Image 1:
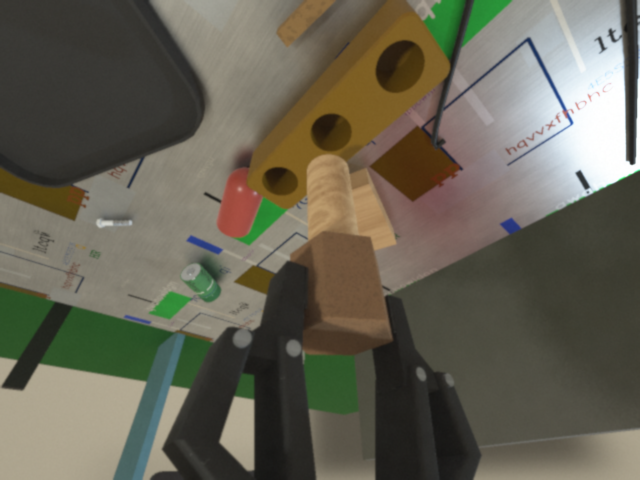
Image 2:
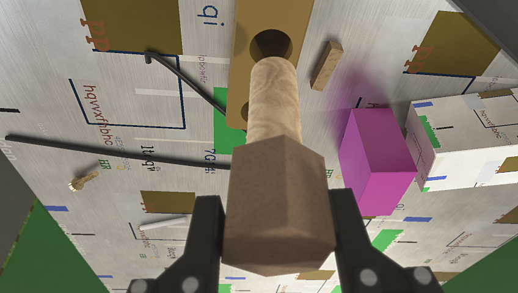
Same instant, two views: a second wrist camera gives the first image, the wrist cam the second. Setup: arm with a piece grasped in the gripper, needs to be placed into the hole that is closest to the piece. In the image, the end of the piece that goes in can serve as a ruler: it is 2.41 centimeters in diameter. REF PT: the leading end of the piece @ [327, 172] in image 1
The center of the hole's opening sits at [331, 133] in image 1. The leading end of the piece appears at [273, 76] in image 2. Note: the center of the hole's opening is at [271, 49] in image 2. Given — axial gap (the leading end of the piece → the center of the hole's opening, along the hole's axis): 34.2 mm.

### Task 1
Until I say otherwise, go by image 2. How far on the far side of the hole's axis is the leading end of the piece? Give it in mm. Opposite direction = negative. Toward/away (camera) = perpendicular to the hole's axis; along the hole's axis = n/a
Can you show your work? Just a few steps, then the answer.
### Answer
Image 2: tip at [273, 76], hole at [271, 49]
Image 1: tip at [327, 172], hole at [331, 133]
Let g be the gap along the axis, d the offset away from image 2's camera, and s the offset to the right in image 2
s ≈ 0.2 mm
In image 2 it looks 13.8 mm out along the axis: 0.54 g + 0.84 d = 13.8
In image 1 it looks 20.9 mm out along the axis: 0.5 g - 0.72 d - 0.49 s = 20.9
Solving: g = 34.1 mm, d = -5.5 mm
=> -5.5
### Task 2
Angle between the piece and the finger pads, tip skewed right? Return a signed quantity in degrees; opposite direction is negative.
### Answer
2
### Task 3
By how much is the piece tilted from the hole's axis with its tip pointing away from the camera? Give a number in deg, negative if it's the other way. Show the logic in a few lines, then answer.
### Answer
If it were straight, the piece would be seen about 37° from end-on
It's seen about 37° from end-on
Its back end leans 37 - 37 = 0°
=> 0
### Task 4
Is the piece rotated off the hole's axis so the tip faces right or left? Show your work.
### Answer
Tip at [273, 76]
50 mm back along its center line: [274, 147]
If it were straight, that would be at [279, 148]
The difference has a component of 5.0 px left
At about 2.34 px/mm, that's 5.0 / 2.34 = 2.1 mm
Its back end leans asin(2.1 / 50) = 2° that way, so its tip points right
=> right
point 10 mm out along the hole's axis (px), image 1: [331, 142]
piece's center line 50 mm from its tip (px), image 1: [333, 239]
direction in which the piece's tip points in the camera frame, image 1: [-0.05, -0.78, 0.63]
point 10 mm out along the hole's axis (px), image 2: [271, 58]
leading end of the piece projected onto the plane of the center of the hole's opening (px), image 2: [270, 40]
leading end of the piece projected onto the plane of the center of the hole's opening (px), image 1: [326, 140]
